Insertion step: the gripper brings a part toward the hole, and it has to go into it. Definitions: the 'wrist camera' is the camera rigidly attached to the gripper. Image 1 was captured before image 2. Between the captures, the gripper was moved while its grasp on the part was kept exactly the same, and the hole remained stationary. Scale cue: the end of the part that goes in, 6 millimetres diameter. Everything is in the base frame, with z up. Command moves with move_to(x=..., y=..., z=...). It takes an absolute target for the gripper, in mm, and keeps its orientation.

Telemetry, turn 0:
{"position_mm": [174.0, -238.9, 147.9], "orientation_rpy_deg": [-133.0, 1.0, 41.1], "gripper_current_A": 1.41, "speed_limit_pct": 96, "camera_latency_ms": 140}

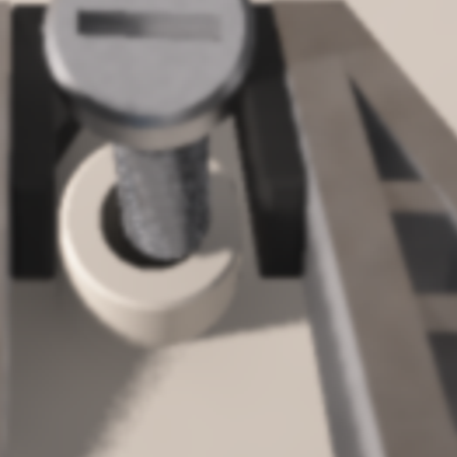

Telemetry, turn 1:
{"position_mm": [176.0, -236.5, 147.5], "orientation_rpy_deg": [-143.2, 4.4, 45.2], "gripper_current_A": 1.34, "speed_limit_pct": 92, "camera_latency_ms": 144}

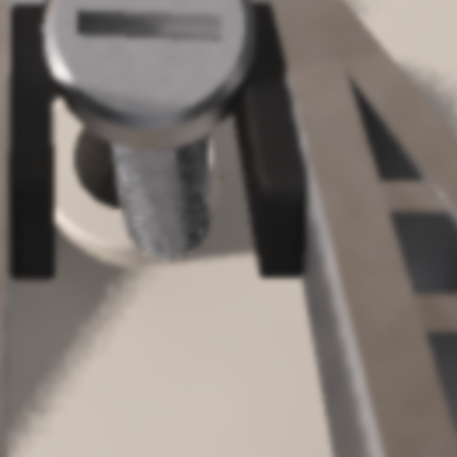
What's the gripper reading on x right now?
176.0 mm
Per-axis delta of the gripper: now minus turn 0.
[2.0, 2.4, -0.4]
